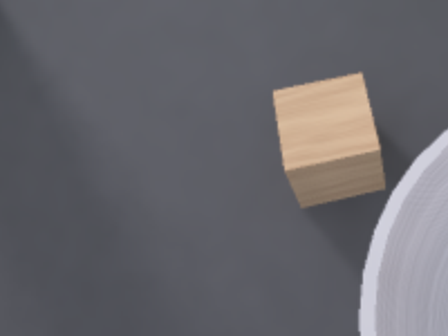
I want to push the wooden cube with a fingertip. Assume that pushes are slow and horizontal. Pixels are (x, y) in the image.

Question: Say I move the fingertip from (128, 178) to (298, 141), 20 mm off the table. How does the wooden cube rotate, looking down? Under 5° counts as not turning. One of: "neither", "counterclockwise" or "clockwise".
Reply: neither

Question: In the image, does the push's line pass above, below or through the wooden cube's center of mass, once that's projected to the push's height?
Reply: Through it

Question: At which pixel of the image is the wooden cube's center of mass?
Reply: (331, 141)

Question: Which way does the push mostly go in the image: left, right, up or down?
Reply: right
